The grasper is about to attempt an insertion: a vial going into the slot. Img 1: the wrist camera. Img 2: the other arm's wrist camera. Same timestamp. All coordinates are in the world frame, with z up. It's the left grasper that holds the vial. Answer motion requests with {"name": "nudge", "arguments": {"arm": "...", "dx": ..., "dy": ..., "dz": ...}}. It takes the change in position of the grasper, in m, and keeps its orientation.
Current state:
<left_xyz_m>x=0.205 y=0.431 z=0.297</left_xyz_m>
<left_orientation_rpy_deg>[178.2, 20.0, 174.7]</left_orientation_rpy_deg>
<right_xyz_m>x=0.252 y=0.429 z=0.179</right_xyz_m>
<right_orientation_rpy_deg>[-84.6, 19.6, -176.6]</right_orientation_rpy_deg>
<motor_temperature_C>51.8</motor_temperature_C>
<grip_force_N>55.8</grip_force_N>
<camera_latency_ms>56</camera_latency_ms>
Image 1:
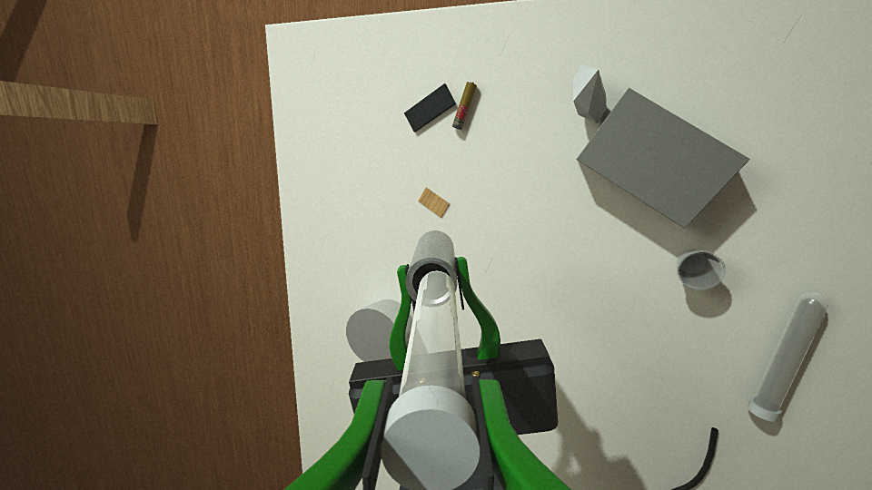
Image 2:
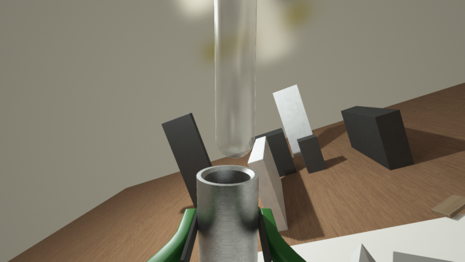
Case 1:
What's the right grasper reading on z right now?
0.179
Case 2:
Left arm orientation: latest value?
[178.2, 20.0, 174.7]
